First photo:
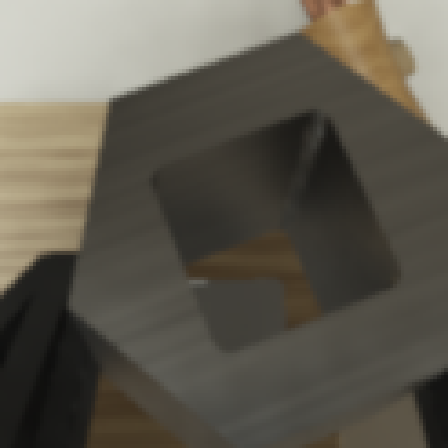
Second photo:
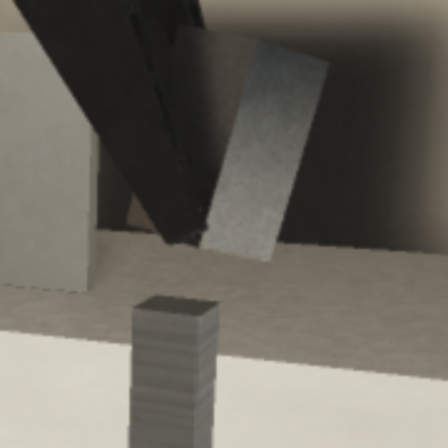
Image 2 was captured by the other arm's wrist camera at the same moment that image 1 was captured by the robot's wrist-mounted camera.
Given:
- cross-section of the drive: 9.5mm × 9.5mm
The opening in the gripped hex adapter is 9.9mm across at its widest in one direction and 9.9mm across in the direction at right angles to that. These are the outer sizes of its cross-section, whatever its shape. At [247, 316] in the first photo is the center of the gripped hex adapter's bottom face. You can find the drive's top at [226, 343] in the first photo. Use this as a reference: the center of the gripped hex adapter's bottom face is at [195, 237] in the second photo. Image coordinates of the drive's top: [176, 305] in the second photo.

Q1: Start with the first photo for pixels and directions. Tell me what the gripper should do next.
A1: Tilt the gripped hex adapter's tail end 6° to the right and 12° toward the bottom of the picture, pivoting on its leading end. Roll it 19° clockwise, as seen from its tail end. Move the gripped hex adapter 2.3 mm toward the bottom of the picture. Then slide it straight on.
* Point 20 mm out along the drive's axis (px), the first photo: [274, 360]
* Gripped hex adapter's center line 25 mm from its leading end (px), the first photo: [274, 226]
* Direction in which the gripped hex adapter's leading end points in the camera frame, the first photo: [-0.03, 0.42, 0.91]
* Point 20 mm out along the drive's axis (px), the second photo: [183, 155]
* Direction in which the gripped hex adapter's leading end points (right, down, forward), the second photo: [-0.25, 0.95, 0.20]
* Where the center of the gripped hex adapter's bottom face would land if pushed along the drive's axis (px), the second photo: [192, 307]
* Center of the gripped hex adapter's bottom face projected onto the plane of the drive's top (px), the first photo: [228, 312]
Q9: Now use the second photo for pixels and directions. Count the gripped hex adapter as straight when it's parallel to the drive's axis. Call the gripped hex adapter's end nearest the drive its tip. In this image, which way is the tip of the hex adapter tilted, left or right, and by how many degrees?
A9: Left, 13 degrees
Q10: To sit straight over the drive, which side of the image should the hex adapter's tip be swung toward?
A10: Right
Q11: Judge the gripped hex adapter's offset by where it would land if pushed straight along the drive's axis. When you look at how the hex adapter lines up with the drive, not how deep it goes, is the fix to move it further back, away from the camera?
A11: Yes
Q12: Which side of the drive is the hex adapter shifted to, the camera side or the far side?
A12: The camera side, 0.9 mm.
